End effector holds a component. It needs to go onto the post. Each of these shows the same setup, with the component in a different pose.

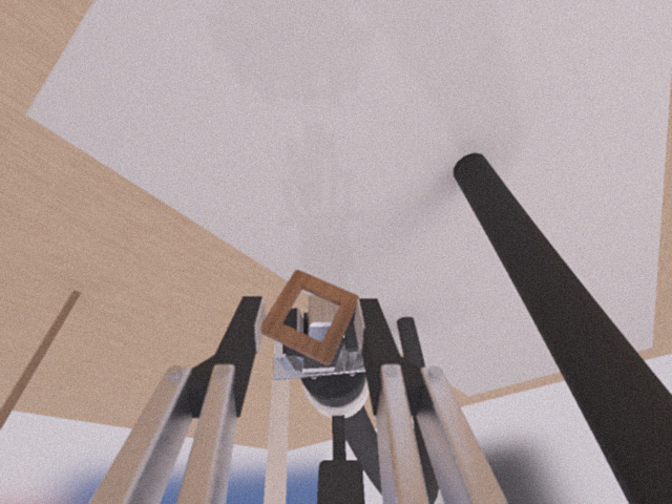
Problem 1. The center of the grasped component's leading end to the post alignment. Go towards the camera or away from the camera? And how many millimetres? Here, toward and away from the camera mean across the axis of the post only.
17 mm away

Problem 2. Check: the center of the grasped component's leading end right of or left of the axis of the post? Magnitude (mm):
7 mm left

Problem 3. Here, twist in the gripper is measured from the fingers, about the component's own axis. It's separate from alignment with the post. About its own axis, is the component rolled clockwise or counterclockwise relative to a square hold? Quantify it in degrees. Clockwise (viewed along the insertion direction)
25° clockwise

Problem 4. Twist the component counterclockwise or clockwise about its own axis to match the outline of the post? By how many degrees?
29° counterclockwise

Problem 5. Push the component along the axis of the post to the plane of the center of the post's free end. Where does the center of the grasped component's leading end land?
[309, 335]

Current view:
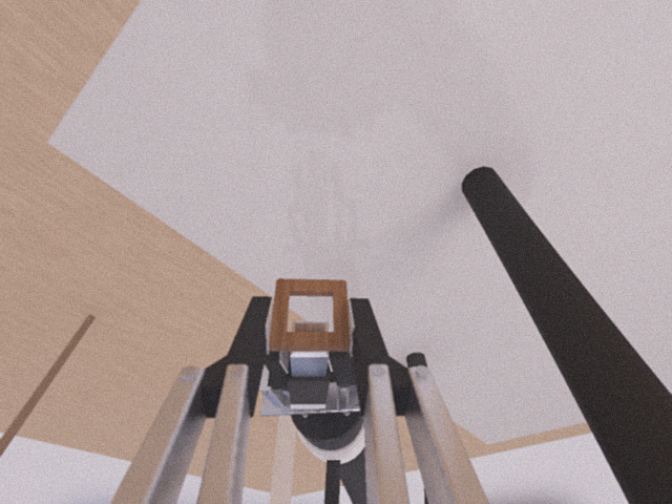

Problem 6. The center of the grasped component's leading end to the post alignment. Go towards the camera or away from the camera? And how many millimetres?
0 mm

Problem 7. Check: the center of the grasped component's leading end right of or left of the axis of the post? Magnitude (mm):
0 mm

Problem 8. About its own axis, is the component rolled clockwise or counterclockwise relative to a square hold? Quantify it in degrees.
0°

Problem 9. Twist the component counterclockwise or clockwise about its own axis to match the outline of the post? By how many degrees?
0°

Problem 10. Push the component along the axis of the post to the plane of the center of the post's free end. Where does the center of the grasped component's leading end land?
[310, 337]

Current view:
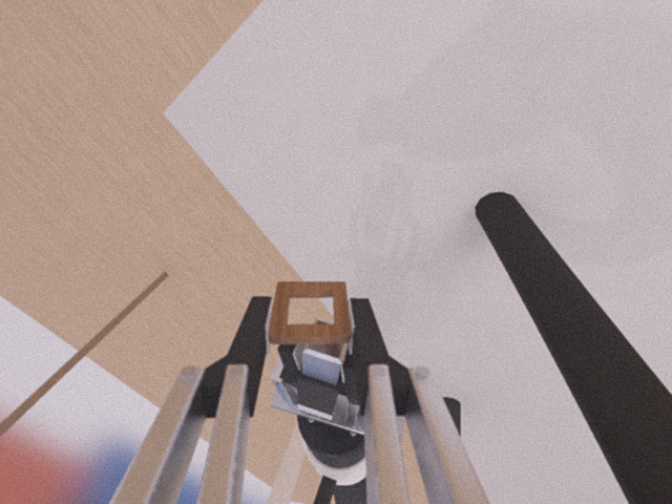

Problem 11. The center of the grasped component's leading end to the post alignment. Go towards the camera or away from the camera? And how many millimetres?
4 mm towards

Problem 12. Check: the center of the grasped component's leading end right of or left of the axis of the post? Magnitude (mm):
9 mm left

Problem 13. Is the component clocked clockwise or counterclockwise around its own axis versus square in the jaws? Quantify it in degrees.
0°

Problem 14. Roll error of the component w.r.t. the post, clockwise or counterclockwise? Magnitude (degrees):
18° counterclockwise

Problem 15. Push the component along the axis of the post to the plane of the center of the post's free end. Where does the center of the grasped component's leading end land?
[310, 330]

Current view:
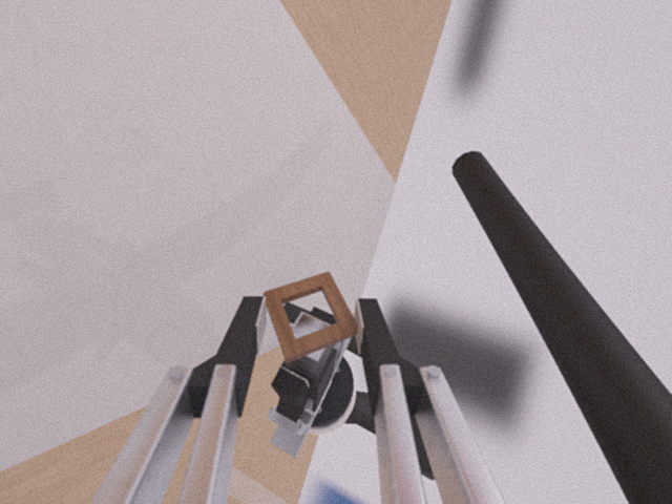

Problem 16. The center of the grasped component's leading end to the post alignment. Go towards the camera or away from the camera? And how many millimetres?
3 mm towards

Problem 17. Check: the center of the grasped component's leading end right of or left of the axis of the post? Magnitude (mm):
0 mm

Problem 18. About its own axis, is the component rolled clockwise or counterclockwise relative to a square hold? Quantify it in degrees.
23° counterclockwise

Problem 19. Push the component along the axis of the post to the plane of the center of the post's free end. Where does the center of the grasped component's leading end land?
[309, 328]

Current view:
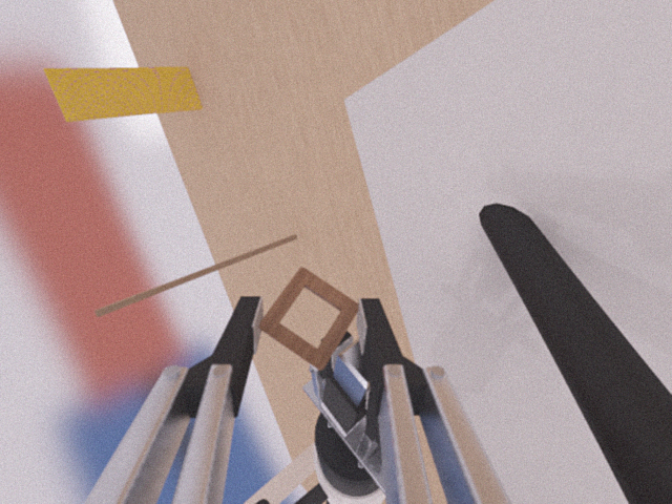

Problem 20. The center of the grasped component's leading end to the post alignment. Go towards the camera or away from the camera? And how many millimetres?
10 mm towards

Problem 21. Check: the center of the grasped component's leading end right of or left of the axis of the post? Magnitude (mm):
30 mm left

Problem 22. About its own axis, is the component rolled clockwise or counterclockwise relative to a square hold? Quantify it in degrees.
32° clockwise

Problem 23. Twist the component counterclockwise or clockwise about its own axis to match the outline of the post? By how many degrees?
20° clockwise

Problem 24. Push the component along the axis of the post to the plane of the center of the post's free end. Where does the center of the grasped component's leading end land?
[310, 325]
